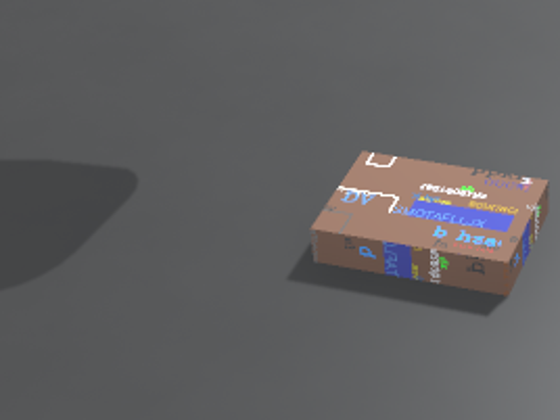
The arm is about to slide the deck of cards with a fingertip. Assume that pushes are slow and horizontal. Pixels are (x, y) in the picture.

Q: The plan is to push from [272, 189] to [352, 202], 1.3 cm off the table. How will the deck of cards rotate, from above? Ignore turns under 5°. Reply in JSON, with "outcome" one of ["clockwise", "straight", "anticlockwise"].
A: {"outcome": "straight"}

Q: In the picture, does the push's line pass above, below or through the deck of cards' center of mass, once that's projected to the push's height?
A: Through it

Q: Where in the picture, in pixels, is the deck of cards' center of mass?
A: [432, 220]

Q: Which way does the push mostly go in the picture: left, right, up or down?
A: right
